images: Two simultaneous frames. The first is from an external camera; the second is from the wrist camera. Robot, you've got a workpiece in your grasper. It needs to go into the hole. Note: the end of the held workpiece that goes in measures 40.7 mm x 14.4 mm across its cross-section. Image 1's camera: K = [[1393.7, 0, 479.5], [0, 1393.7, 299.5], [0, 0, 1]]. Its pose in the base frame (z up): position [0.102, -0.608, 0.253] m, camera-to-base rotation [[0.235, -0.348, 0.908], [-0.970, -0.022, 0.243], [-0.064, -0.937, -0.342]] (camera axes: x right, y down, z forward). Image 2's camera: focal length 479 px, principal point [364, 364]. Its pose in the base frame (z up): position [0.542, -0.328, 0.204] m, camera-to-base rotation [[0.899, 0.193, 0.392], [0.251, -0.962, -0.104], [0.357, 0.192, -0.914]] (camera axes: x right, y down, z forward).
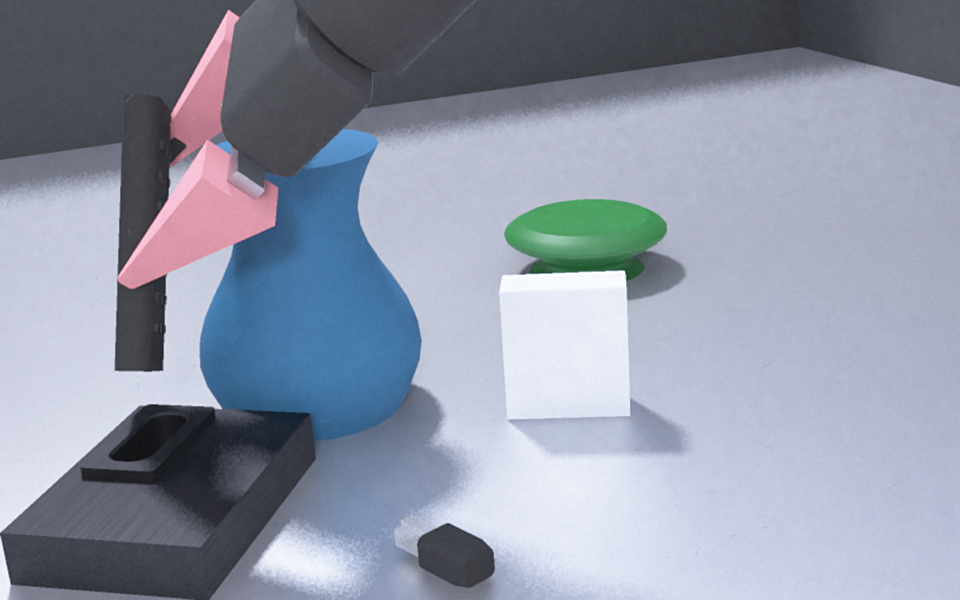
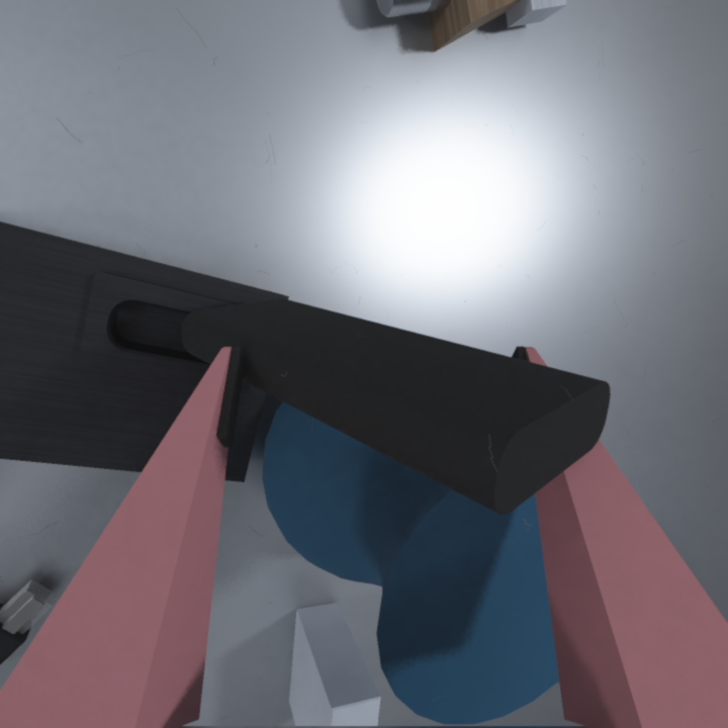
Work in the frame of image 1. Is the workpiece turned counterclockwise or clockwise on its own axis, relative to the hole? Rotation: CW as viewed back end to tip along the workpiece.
counterclockwise
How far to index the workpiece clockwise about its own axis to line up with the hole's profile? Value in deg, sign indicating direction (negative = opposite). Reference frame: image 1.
19
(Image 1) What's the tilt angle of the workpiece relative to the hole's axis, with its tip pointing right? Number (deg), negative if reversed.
-11
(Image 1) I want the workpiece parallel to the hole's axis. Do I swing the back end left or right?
left
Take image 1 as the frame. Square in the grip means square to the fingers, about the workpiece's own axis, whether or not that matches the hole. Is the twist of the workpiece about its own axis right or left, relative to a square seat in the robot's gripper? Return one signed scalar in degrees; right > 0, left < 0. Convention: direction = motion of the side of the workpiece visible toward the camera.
-1
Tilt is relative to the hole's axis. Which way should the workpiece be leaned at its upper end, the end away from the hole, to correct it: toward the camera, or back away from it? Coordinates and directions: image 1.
Toward the camera
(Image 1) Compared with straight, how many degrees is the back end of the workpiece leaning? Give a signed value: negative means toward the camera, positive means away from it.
+21°
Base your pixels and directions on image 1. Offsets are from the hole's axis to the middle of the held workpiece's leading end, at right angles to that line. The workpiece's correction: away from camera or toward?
Toward the camera.
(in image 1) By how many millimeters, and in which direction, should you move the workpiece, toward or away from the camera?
21 mm toward the camera
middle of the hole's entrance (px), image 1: [149, 435]
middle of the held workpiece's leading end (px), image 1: [139, 371]
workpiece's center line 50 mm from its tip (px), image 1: [143, 245]
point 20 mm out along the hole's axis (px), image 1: [142, 388]
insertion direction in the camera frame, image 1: [0.06, 0.94, 0.34]
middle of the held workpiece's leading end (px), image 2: [242, 325]
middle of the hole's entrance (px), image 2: [178, 335]
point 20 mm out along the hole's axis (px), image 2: [178, 344]
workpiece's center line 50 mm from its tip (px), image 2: [343, 362]
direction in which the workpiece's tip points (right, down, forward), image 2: [-0.68, -0.24, 0.69]
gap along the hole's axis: 19 mm
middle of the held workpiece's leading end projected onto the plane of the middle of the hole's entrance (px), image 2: [236, 319]
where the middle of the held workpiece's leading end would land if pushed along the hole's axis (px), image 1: [146, 415]
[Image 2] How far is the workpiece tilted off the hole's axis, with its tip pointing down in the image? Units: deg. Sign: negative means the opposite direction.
-5
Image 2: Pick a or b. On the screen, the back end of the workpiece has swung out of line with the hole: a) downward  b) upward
a
